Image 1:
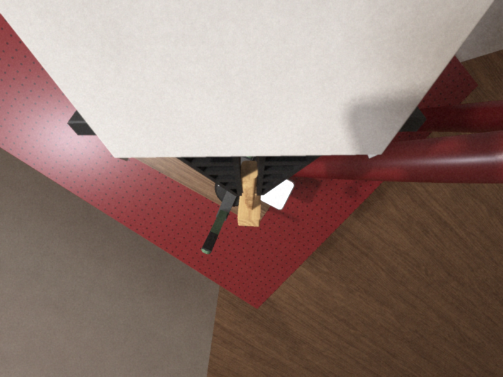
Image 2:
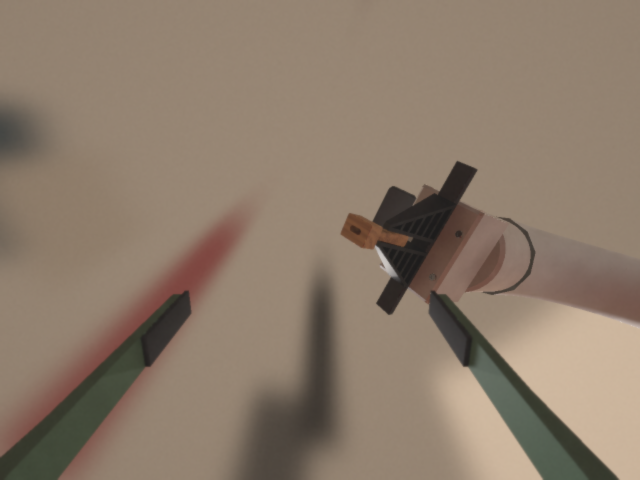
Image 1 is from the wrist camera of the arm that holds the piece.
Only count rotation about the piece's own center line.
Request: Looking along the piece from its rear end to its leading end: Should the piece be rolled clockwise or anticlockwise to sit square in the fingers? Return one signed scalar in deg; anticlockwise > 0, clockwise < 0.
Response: +5
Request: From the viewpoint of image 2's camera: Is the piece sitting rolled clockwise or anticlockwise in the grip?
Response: Anticlockwise
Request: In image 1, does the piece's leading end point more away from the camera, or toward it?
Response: Away
